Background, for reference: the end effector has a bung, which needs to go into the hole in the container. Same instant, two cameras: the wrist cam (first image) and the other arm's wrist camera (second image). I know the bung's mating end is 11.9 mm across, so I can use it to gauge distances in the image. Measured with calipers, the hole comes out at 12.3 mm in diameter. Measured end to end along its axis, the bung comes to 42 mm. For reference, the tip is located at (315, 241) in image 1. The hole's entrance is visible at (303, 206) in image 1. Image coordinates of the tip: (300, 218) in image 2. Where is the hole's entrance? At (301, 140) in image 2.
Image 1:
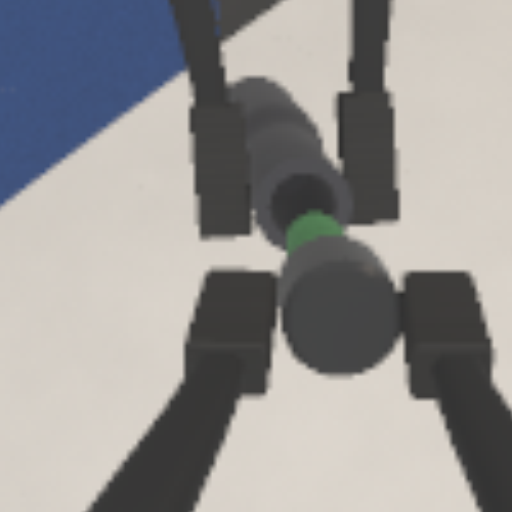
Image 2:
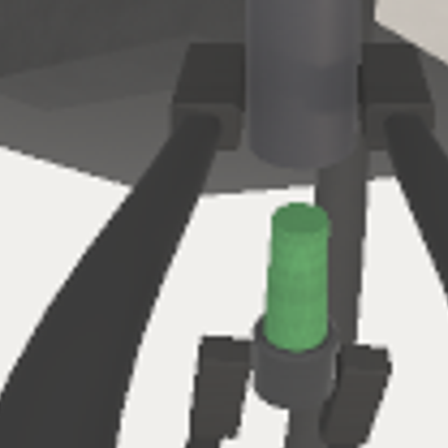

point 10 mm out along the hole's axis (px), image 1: (309, 218)
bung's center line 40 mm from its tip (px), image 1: (341, 316)
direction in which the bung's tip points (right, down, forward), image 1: [-0.14, -0.20, 0.97]
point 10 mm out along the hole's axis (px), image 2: (301, 190)
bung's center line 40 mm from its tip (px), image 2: (293, 376)
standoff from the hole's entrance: 17.6 mm
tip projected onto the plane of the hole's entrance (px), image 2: (300, 133)
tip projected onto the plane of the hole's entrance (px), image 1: (303, 219)
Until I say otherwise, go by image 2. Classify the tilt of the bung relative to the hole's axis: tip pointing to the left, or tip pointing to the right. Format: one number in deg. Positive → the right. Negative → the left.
2
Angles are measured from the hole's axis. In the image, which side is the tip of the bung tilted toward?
Right
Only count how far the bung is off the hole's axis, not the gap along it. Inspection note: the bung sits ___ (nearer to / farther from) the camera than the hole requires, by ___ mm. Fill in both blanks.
Farther from, 2.4 mm
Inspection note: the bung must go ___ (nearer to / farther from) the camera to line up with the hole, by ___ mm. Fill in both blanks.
Nearer to, 2.4 mm
